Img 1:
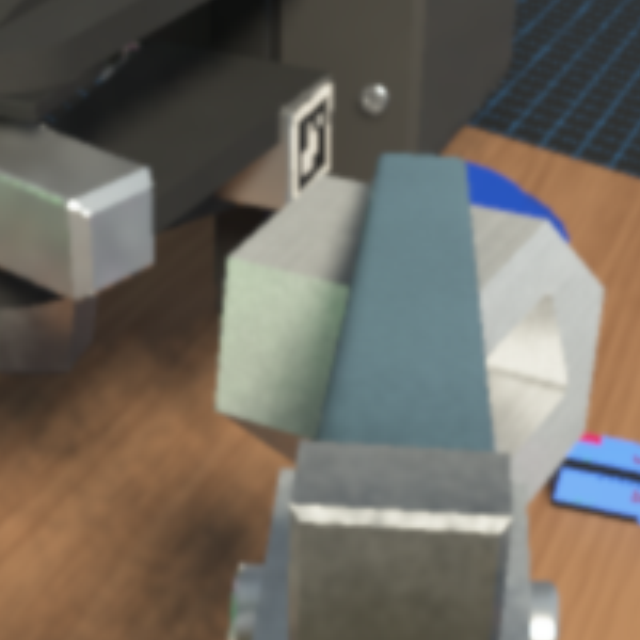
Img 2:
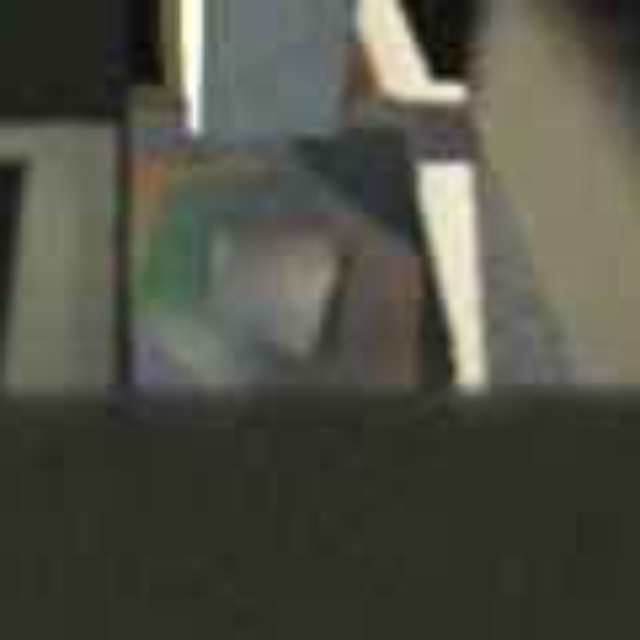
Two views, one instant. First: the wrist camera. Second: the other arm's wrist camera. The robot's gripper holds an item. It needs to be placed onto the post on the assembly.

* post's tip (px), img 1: (122, 239)
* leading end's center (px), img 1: (304, 320)
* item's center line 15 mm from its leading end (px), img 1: (417, 350)
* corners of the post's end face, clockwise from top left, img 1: (86, 212), (154, 181), (156, 264), (90, 297)
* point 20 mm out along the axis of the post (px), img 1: (258, 296)
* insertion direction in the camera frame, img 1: [-0.82, -0.35, 0.46]
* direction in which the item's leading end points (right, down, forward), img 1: [-0.82, -0.22, 0.52]
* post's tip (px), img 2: (261, 91)
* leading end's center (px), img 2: (279, 283)
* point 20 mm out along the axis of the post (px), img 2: (251, 232)
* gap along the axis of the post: 24 mm
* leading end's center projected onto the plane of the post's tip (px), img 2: (294, 115)
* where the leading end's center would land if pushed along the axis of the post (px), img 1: (140, 251)
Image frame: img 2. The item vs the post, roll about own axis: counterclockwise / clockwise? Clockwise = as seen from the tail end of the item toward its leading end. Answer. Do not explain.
counterclockwise
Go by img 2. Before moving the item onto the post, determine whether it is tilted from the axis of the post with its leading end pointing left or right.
right
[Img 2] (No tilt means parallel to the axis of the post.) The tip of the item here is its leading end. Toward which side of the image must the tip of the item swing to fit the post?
Left
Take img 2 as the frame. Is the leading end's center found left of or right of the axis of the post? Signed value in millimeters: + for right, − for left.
+3
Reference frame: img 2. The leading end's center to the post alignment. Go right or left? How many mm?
left, 3 mm
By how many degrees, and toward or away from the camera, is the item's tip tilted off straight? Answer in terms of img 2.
2 degrees, away from the camera.
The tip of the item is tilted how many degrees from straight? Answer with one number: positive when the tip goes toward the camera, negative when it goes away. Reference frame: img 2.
-2°
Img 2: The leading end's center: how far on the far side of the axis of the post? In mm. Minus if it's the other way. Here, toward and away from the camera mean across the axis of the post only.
-2
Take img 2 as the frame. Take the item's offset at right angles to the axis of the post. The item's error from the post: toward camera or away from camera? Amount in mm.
Toward camera, 2 mm.
